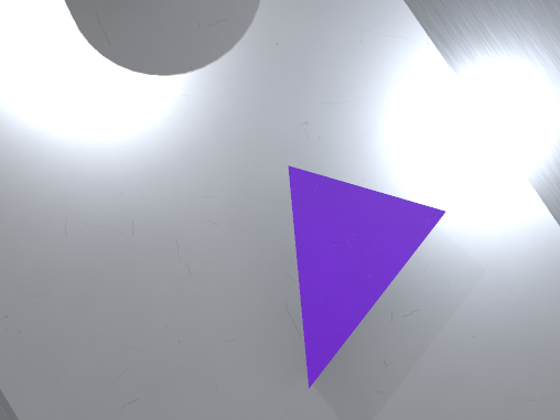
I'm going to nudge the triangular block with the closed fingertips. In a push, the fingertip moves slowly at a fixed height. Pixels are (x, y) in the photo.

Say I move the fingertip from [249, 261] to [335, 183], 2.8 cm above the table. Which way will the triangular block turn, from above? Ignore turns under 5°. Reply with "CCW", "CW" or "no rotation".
CW
